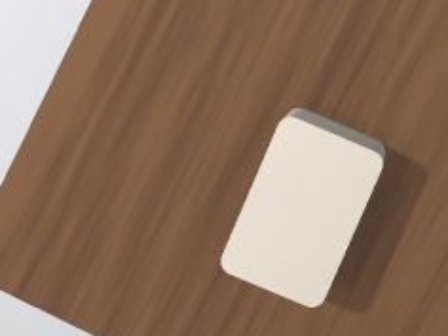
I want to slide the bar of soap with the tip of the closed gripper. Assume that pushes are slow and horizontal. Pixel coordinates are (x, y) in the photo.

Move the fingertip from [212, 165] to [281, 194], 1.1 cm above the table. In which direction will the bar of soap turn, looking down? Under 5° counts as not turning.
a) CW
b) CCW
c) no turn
c
